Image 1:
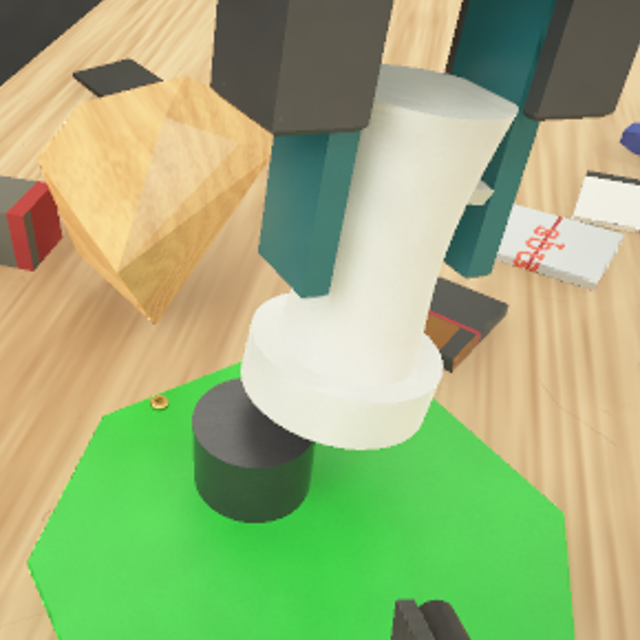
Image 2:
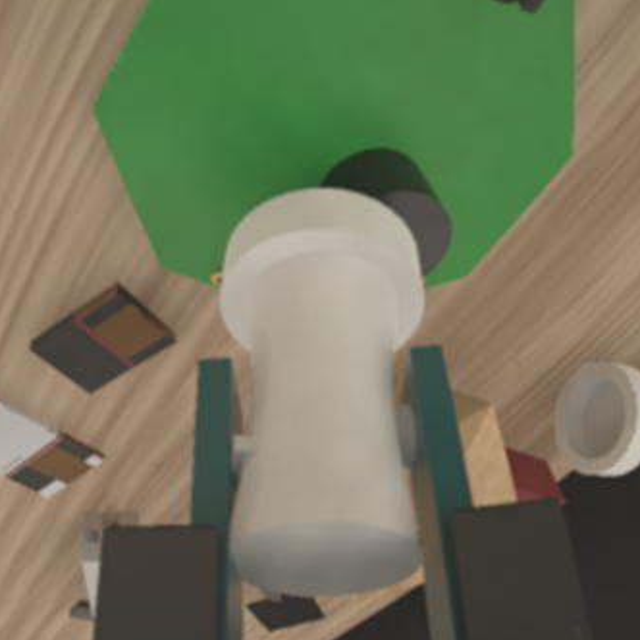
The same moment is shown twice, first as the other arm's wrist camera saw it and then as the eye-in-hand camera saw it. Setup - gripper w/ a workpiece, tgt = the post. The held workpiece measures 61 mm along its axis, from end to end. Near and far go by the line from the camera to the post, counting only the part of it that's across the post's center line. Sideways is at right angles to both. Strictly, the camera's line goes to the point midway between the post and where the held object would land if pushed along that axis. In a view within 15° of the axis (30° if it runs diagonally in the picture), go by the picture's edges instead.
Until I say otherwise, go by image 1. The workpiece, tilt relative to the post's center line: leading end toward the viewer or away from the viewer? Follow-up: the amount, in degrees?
toward, 8°
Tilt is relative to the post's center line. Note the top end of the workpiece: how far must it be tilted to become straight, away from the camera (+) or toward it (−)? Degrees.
-8°
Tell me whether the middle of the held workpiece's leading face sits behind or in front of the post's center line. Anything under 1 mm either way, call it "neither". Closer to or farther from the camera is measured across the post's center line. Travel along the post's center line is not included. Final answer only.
behind
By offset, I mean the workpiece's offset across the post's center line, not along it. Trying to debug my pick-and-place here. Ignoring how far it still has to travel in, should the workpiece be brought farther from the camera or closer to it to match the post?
Closer
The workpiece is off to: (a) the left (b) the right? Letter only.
b
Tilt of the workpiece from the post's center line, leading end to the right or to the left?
left
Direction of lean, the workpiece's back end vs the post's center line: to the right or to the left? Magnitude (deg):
right, 9°
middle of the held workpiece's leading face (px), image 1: (331, 387)
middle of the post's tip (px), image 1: (254, 419)
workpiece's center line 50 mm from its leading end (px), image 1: (406, 152)
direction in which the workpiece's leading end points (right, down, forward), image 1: [-0.12, 0.82, 0.56]
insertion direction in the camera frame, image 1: [0.06, 0.76, 0.65]
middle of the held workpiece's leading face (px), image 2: (321, 265)
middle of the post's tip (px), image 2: (394, 244)
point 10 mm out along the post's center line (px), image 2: (409, 275)
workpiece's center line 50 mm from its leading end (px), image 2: (323, 498)
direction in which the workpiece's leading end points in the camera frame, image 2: [0.03, -0.72, 0.70]
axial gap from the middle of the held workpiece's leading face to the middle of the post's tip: 4.9 mm
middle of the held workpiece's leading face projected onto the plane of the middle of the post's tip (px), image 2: (316, 250)
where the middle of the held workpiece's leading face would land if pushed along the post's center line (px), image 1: (328, 403)
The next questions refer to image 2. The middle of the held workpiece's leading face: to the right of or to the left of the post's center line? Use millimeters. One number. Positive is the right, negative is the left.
-15.1
